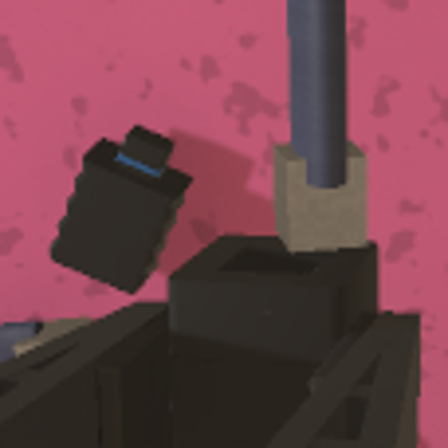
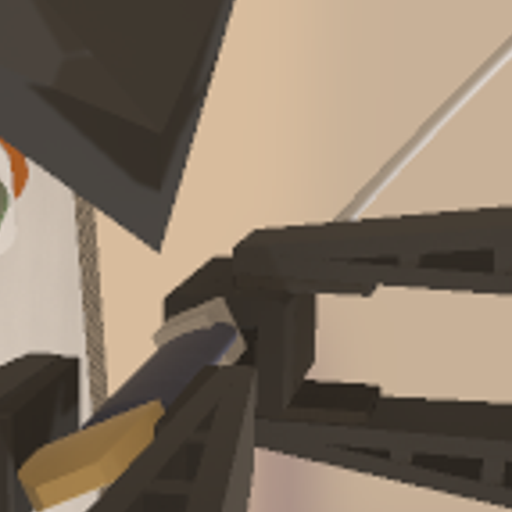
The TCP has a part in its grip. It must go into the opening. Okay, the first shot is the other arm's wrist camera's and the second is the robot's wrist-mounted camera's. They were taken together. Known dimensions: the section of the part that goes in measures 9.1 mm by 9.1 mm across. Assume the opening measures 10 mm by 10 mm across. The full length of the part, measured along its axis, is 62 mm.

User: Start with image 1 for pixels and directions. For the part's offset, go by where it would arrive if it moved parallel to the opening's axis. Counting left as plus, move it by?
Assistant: 5 mm
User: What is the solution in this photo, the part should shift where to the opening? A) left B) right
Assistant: A
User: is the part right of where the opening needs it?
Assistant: yes
